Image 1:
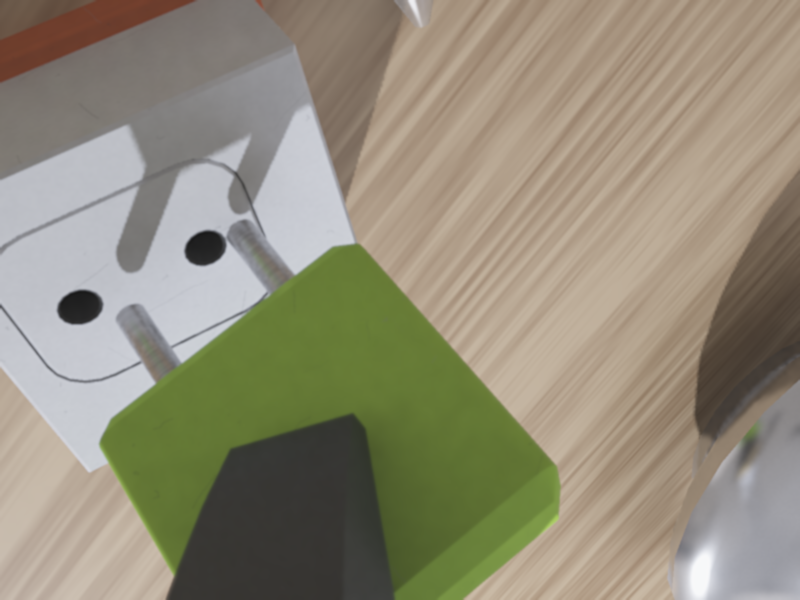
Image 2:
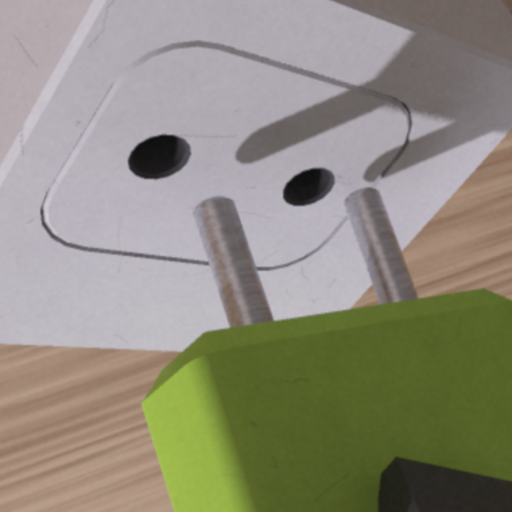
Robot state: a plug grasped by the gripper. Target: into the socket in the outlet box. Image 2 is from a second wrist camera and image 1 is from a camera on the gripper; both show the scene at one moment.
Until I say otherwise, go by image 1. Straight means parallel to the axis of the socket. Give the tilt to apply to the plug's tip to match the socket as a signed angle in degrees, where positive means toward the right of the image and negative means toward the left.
+9.1°

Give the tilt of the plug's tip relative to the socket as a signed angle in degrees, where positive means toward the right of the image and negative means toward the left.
-9.1°

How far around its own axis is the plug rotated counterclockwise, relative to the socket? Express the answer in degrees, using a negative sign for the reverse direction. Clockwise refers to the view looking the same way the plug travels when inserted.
10.4

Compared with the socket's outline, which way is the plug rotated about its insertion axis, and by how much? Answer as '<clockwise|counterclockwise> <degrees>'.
counterclockwise 10.4

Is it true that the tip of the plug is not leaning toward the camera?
No

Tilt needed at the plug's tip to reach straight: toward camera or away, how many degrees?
Away, 14.3°

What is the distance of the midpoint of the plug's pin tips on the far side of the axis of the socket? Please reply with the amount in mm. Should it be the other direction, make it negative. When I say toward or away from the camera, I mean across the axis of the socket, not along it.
-0.7

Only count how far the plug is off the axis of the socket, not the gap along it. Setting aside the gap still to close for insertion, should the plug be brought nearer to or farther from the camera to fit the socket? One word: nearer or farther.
farther
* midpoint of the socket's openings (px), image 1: (143, 277)
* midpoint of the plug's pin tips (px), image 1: (183, 270)
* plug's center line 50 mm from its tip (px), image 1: (394, 561)
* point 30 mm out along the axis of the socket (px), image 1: (203, 423)
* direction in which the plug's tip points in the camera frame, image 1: [-0.58, -0.67, 0.45]
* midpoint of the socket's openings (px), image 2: (239, 173)
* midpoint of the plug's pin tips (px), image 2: (290, 198)
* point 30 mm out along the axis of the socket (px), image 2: (345, 407)
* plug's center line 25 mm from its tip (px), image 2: (365, 414)
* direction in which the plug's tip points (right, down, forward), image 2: [-0.34, -0.92, 0.19]
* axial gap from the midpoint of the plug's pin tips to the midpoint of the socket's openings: 2.8 mm
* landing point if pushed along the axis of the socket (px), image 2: (281, 179)
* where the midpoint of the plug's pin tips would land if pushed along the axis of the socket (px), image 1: (178, 259)
